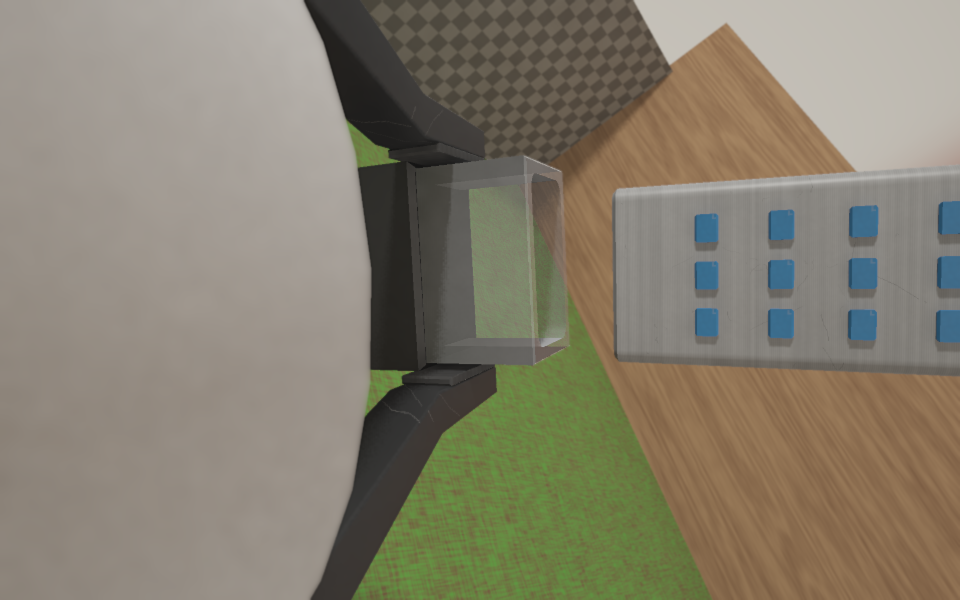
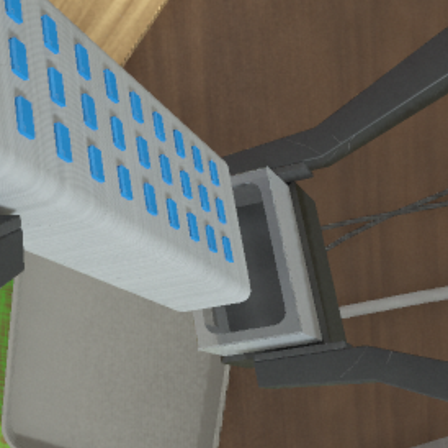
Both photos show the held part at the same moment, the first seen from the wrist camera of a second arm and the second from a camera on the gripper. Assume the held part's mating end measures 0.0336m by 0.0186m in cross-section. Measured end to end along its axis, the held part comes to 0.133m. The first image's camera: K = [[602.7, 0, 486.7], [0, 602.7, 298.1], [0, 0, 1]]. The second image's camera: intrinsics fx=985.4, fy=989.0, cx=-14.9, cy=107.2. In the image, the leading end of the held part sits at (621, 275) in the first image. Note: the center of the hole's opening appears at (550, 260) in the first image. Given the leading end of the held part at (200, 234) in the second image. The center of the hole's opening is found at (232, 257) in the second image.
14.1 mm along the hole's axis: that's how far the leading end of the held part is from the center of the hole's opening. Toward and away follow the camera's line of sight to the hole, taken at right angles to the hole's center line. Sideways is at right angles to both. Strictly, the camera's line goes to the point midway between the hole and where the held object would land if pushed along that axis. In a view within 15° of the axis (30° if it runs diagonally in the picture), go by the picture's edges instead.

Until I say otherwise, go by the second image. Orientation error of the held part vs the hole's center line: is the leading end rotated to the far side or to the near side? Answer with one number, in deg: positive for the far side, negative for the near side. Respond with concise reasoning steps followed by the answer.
Leading end at (200, 234)
50 mm back along its center line: (122, 184)
If it were straight, that would be at (123, 191)
The difference has a component of 3.6 px to the far side
At about 4.89 px/mm, that's 3.6 / 4.89 = 0.7 mm
Its back end leans asin(0.7 / 50) = 1° that way, so its leading end points to the near side
So: -1
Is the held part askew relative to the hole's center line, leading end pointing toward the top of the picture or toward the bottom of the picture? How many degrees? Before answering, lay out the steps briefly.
Leading end at (200, 234)
50 mm back along its center line: (122, 184)
If it were straight, that would be at (123, 191)
The difference has a component of 5.2 px toward the top of the picture
At about 5.3 px/mm, that's 5.2 / 5.3 = 1.0 mm
Its back end leans asin(1.0 / 50) = 1° that way, so its leading end points toward the bottom of the picture
So: Down, 1°
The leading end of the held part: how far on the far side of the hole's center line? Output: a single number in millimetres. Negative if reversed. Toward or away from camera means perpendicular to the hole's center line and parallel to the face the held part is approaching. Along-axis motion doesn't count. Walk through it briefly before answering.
The second image: leading end at (200, 234), hole at (232, 257)
The first image: leading end at (621, 275), hole at (550, 260)
Let g be the gap along the axis, d the offset away from the second image's camera, and s the offset downward in the second image
s ≈ -0.9 mm
In the second image it looks 8.7 mm out along the axis: 0.29 g + 0.96 d + 0.01 s = 8.7
In the first image it looks 14.4 mm out along the axis: 0.95 g + 0.23 d + 0.19 s = 14.4
Solving: g = 14.2 mm, d = 4.8 mm
So: 4.8
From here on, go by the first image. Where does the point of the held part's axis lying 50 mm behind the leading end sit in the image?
(914, 270)
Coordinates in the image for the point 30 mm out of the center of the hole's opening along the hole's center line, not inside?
(701, 252)
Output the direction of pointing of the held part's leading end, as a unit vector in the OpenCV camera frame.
[-0.92, 0.00, 0.40]
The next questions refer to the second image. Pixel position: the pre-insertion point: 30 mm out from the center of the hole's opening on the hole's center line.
(195, 236)
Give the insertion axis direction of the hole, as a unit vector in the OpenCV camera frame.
[0.48, 0.27, 0.84]
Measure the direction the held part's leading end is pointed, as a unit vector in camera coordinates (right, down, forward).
[0.48, 0.30, 0.83]
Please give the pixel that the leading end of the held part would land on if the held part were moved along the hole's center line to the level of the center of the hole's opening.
(217, 244)
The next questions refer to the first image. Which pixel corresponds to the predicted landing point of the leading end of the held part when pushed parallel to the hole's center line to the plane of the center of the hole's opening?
(555, 277)
